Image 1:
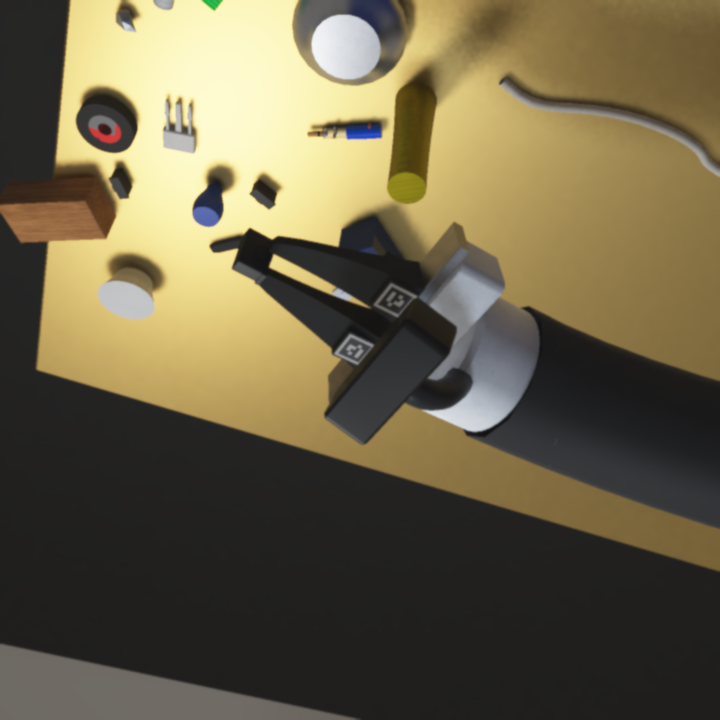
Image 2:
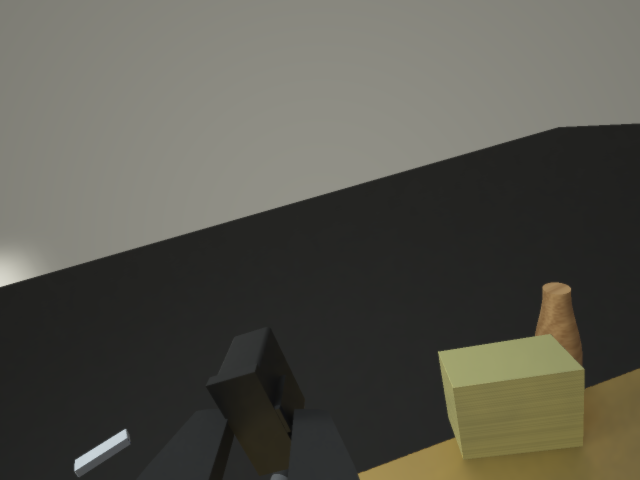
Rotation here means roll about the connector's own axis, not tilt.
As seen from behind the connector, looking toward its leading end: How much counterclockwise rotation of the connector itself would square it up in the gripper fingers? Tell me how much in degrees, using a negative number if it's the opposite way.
-20
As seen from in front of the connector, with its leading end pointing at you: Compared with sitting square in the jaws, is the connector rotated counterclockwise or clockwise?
Clockwise
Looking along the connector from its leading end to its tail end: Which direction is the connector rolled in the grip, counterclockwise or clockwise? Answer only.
Clockwise
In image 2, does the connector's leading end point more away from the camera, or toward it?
Away
